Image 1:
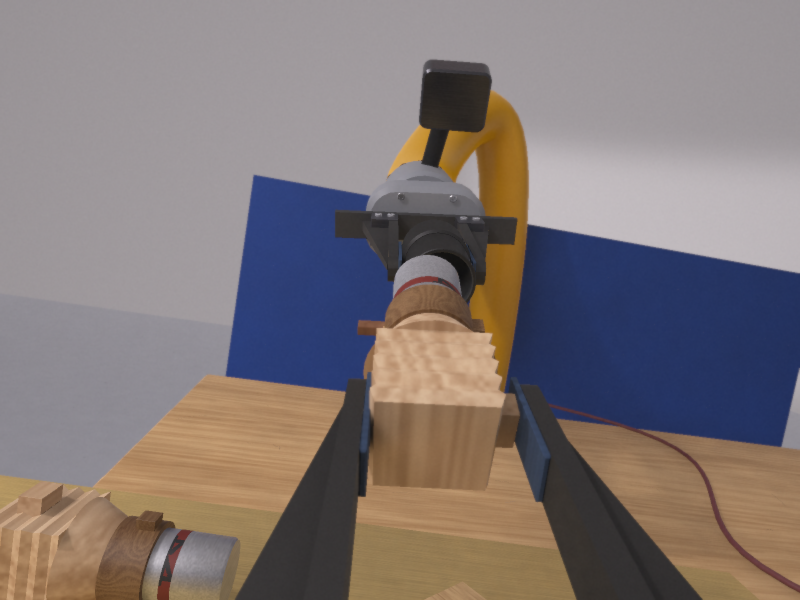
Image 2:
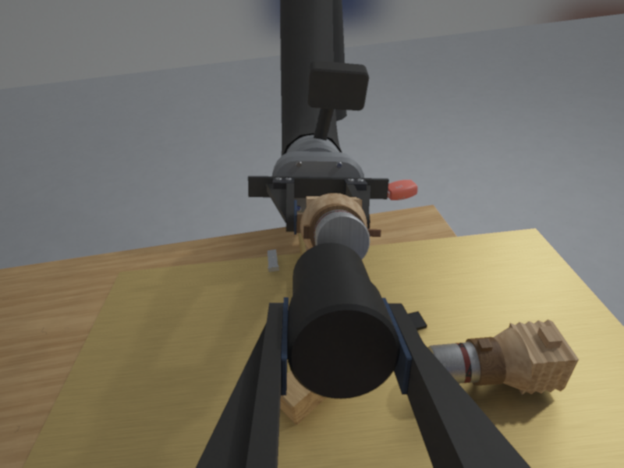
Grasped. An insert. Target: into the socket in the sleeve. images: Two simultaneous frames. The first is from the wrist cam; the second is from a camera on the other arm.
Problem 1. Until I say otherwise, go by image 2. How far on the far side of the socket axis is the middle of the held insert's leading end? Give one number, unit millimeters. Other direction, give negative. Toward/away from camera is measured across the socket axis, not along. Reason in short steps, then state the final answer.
Image 2: tip at (343, 242), socket at (329, 276)
Image 1: tip at (426, 282), socket at (441, 282)
Let g be the gap along the axis, d the offset away from image 2's camera, and s the offset to the right in image 2
s ≈ 9.6 mm
In image 2 it looks 14.3 mm out along the axis: 0.44 g - 0.89 d + 0.06 s = 14.3
In image 1 it looks -1.3 mm out along the axis: 0.33 g + 0.79 d - 0.52 s = -1.3
Solving: g = 22.0 mm, d = -4.5 mm
So: -4.5
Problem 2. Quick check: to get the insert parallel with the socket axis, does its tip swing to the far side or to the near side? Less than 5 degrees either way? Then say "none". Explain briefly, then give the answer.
Tip at (343, 242)
50 mm back along its center line: (334, 228)
If it were straight, that would be at (333, 211)
The difference has a component of 15.9 px to the far side
At about 1.62 px/mm, that's 15.9 / 1.62 = 9.8 mm
Its back end leans asin(9.8 / 50) = 11° that way, so its tip points to the near side
So: far side
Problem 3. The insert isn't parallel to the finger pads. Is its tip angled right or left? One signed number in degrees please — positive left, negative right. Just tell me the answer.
+1
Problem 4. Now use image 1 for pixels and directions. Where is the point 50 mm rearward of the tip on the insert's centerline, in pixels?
(429, 364)
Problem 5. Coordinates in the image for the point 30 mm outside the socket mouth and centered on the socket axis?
(447, 307)
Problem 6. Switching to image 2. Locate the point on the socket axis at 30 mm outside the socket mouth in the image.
(324, 249)
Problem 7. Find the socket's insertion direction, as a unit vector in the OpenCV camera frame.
[0.04, 0.34, -0.94]
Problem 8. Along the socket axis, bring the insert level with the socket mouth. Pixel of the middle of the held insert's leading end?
(349, 261)
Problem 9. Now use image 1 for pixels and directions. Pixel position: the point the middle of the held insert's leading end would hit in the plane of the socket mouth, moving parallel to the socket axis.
(423, 266)
